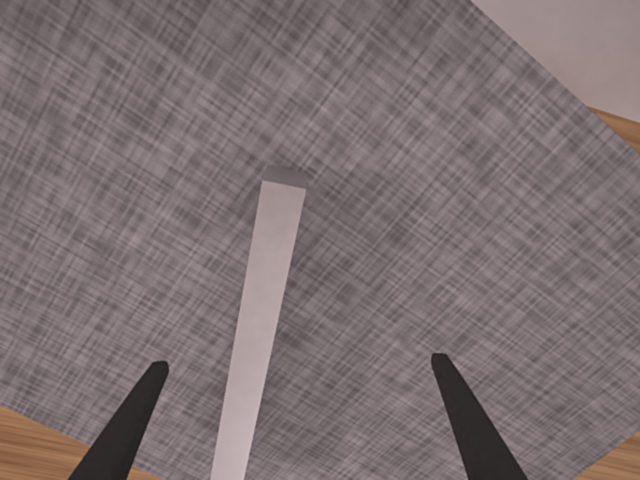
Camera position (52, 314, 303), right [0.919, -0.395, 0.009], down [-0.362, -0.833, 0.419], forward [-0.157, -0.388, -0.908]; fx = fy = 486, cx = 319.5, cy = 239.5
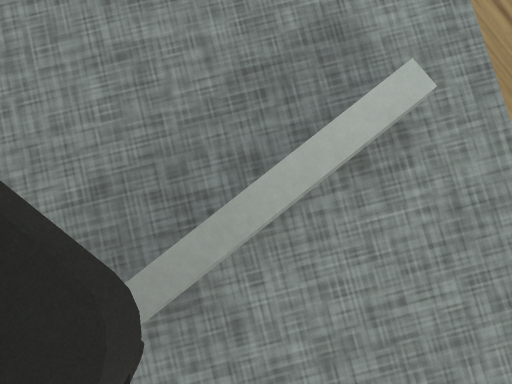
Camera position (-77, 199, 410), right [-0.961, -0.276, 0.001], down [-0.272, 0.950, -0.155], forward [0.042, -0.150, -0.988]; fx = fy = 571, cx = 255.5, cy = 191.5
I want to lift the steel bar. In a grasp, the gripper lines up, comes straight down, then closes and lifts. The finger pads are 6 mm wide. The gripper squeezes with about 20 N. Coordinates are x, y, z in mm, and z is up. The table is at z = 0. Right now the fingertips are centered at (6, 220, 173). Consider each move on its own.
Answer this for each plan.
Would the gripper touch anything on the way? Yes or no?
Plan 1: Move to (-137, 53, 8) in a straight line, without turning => No
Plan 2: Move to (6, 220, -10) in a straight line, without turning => Yes
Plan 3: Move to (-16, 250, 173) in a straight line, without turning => No
